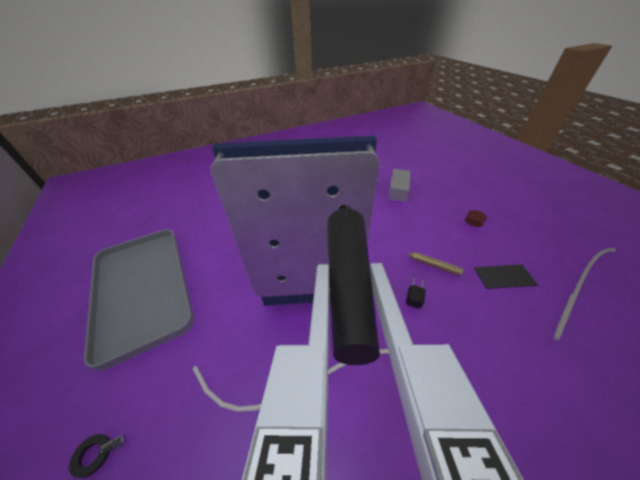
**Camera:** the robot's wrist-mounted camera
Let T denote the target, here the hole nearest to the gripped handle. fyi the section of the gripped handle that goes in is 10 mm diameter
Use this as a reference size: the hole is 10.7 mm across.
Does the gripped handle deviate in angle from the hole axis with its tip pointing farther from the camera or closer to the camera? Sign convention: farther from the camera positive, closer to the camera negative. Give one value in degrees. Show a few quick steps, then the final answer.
If it were straight, the gripped handle would be seen about 39° from end-on
It's seen about 34° from end-on
Its tail end leans 39 - 34 = 5° closer to the camera, so its tip points farther from the camera
Answer: +5
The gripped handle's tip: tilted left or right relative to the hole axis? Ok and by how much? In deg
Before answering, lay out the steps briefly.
Tip at [344, 209]
50 mm back along its center line: [348, 253]
If it were straight, that would be at [354, 256]
The difference has a component of 5.5 px left
At about 1.55 px/mm, that's 5.5 / 1.55 = 3.5 mm
Its tail end leans asin(3.5 / 50) = 4° that way, so its tip points right
Answer: 4 degrees right
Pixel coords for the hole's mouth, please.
[332, 191]
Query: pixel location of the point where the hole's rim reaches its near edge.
[331, 186]
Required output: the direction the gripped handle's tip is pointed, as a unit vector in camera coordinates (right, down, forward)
[0.02, -0.65, 0.76]
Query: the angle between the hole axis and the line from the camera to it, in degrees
35
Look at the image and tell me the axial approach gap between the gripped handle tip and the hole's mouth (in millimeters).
25.4
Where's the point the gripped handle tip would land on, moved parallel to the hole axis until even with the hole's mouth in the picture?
[340, 191]
